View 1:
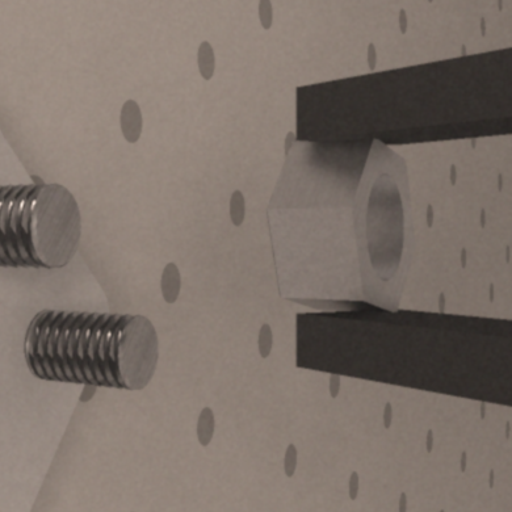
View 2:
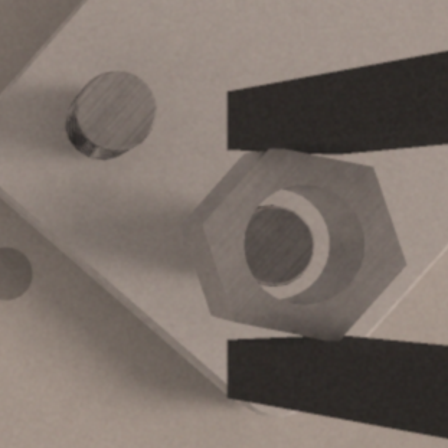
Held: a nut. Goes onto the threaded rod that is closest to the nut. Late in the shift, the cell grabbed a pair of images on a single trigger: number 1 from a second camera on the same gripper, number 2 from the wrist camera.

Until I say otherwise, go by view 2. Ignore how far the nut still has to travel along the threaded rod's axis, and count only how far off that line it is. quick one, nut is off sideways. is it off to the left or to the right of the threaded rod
to the left
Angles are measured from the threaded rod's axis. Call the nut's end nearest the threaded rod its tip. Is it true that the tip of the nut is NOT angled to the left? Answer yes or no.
no
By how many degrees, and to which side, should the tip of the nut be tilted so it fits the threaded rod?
2° to the right
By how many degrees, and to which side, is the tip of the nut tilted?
2° to the left
